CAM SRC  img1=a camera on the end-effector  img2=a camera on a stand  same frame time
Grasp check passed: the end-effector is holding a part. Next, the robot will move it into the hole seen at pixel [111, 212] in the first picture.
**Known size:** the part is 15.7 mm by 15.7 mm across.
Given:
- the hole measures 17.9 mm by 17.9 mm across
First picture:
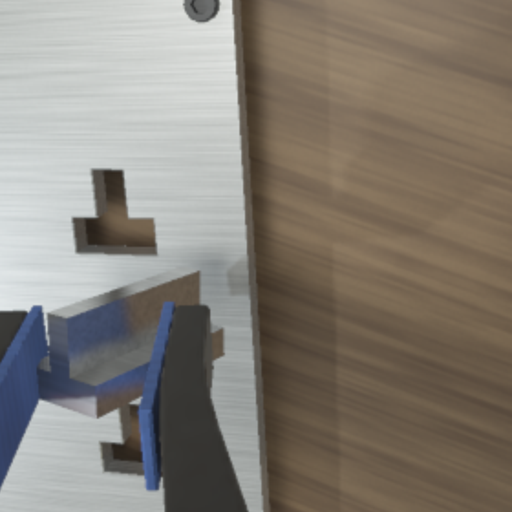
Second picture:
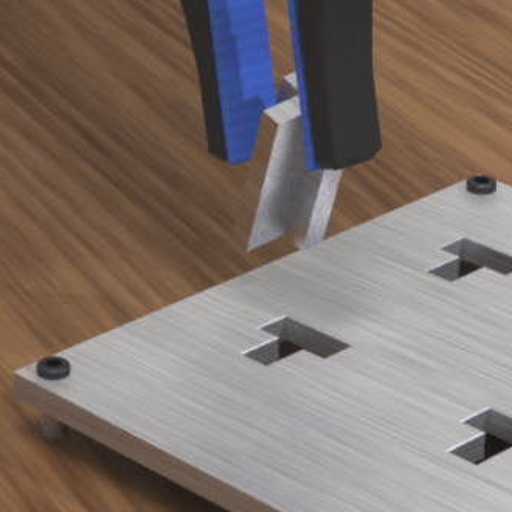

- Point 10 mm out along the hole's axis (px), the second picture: [287, 298]
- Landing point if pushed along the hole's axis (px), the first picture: [210, 284]
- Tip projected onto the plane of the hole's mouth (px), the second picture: [267, 288]
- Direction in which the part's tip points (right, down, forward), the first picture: [0.58, -0.21, 0.79]

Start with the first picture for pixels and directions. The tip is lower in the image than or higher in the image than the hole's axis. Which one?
Lower

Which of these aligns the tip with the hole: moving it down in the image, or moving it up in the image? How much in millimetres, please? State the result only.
14 mm up

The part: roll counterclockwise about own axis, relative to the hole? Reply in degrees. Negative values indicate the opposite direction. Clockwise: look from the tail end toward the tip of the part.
-1
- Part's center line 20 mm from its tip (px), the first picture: [118, 337]
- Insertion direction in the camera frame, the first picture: [0.26, -0.32, 0.91]
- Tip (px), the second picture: [267, 231]

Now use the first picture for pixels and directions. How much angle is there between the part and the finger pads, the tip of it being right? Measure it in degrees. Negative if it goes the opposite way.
+34
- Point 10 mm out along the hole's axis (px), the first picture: [90, 227]

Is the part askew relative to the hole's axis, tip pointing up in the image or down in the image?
Down

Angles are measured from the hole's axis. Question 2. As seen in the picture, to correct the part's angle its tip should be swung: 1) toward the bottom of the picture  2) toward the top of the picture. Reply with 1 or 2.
2
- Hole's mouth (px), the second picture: [286, 344]
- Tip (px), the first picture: [191, 308]
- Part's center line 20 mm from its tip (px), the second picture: [287, 157]
